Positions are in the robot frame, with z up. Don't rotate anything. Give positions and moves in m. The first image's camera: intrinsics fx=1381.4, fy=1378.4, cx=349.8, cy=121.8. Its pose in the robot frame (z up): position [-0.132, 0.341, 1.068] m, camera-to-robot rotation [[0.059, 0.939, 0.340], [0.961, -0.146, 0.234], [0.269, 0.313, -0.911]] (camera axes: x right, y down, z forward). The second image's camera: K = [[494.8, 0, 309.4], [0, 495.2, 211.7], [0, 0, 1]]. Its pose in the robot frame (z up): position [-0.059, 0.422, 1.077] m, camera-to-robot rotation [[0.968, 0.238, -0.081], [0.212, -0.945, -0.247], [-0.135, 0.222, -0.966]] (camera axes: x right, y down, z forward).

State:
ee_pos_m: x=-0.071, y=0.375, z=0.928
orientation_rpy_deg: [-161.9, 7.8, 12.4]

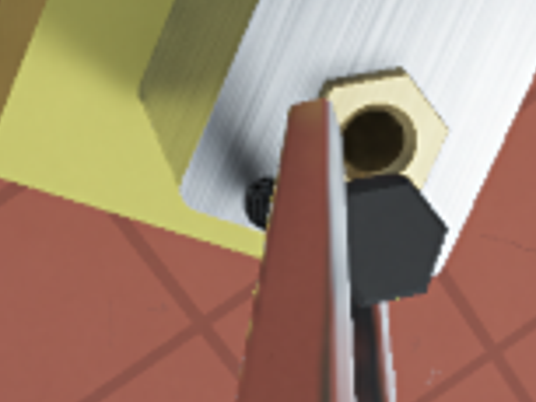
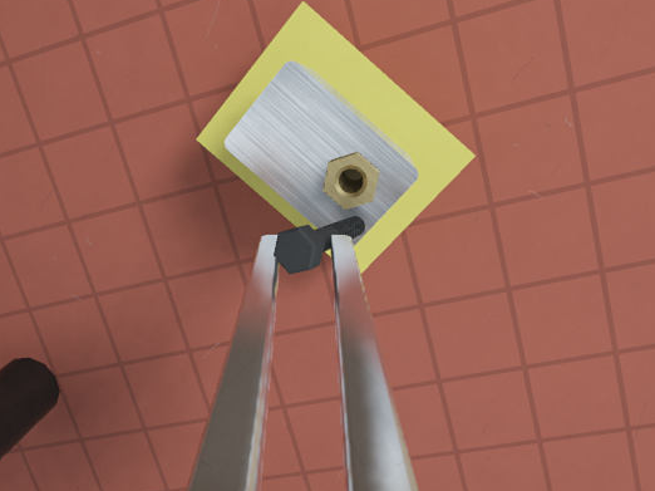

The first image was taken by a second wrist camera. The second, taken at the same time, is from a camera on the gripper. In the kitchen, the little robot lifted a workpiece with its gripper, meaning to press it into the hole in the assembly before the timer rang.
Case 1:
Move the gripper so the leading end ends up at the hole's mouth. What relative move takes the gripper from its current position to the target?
x=-0.006, y=0.016, z=-0.001

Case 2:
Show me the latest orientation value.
[-161.9, 7.8, 12.4]
